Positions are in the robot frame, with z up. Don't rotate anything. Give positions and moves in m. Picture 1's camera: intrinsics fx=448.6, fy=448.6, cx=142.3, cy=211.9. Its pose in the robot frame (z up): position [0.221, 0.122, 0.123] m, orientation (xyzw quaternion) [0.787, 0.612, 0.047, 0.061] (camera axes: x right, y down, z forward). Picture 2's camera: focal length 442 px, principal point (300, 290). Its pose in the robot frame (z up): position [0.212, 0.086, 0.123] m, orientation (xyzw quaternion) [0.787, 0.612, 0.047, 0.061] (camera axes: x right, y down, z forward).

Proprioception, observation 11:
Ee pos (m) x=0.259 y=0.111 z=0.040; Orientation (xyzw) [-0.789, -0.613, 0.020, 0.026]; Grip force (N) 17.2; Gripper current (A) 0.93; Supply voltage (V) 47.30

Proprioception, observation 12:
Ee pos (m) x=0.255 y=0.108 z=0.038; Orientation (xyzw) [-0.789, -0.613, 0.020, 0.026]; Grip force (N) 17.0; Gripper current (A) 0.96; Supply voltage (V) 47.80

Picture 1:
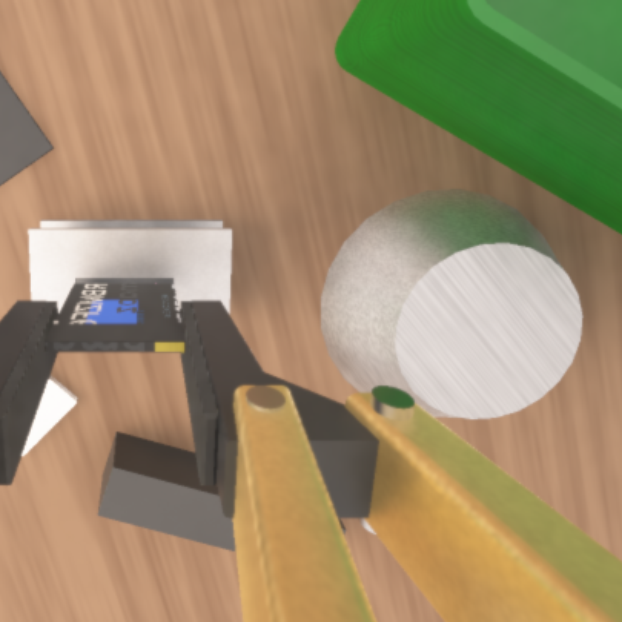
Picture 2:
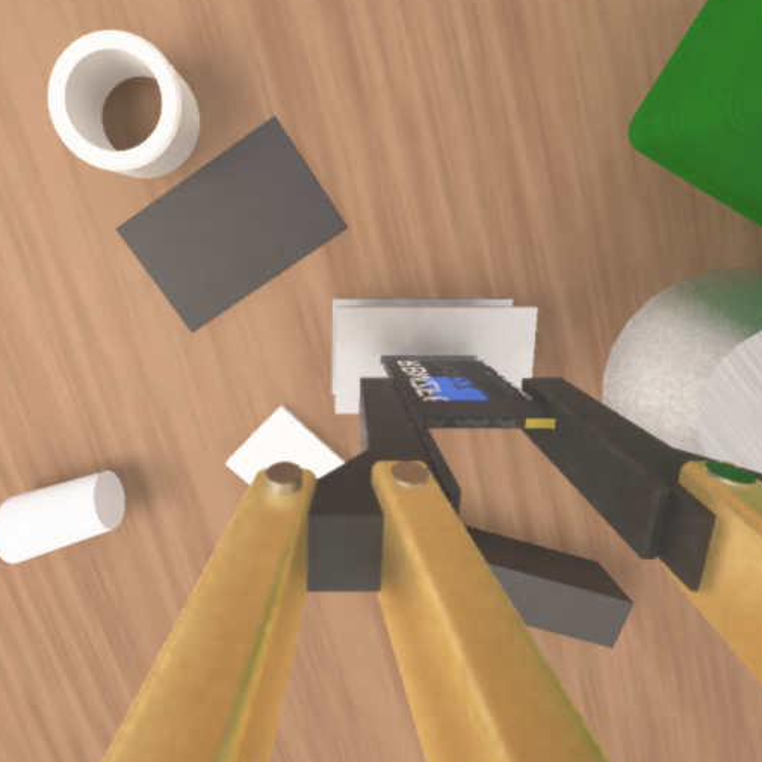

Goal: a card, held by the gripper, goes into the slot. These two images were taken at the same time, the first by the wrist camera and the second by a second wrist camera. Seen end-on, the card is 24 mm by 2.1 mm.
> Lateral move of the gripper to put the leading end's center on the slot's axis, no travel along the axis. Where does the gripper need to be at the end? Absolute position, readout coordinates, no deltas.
x=0.255 y=0.108 z=0.038
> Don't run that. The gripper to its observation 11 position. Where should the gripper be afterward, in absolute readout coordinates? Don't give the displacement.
x=0.259 y=0.111 z=0.040
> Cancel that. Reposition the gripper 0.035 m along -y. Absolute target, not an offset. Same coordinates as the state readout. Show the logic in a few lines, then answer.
Now at x=0.255 y=0.108 z=0.038
Move by x=0.000 y=-0.035 z=0.000
x: 0.255 + 0.000 = 0.255
y: 0.108 - 0.035 = 0.073
z: 0.038 + 0.000 = 0.038
Answer: x=0.255 y=0.073 z=0.038
